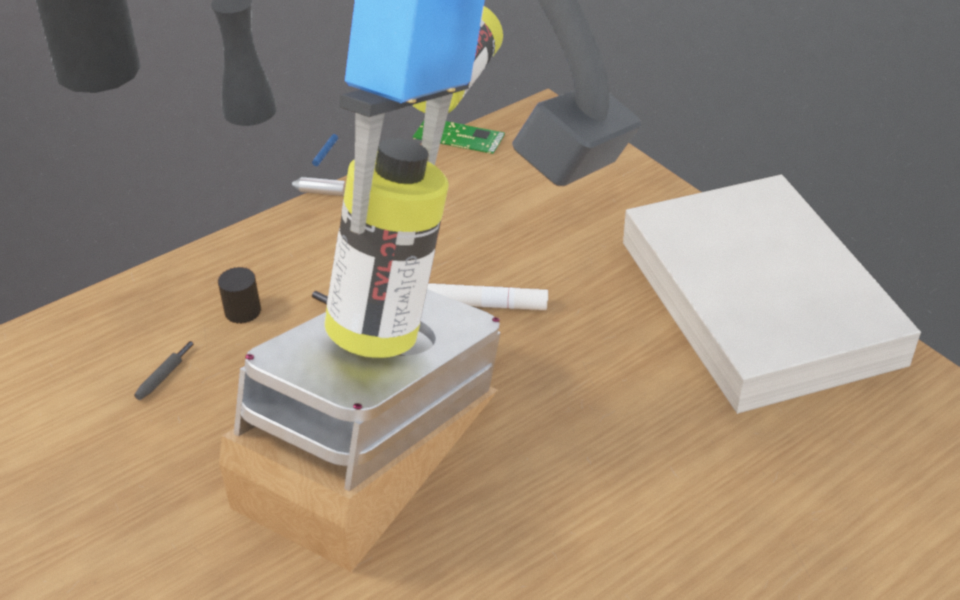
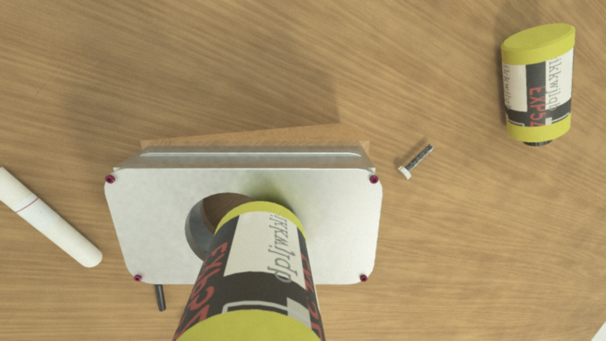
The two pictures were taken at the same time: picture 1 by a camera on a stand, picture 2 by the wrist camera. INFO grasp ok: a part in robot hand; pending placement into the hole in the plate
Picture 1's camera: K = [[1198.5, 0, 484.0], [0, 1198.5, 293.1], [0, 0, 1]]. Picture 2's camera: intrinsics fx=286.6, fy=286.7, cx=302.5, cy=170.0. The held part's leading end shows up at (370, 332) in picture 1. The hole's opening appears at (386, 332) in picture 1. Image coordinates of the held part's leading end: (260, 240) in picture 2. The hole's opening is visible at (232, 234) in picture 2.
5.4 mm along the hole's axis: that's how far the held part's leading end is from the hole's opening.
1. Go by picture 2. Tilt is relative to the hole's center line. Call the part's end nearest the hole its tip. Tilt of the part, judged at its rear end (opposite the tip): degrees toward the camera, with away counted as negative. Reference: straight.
6°
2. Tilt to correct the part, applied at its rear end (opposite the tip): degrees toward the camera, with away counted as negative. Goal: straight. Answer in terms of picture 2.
-6°
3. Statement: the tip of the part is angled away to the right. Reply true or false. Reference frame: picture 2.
false
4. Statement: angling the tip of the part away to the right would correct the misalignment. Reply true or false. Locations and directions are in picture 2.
true
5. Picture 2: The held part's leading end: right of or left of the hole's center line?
Right
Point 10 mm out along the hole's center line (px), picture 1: (389, 314)
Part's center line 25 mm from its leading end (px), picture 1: (378, 291)
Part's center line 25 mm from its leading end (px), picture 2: (258, 270)
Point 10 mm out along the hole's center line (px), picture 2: (228, 246)
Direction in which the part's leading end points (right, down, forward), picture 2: [-0.09, -0.30, 0.95]
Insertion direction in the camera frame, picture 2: [0.00, -0.38, 0.92]
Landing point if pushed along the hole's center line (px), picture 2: (262, 234)
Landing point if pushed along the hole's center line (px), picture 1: (369, 341)
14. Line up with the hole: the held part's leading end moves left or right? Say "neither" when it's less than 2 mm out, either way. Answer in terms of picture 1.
Right
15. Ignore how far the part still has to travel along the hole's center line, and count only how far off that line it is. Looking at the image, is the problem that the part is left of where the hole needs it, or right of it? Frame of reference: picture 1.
It's left of it.
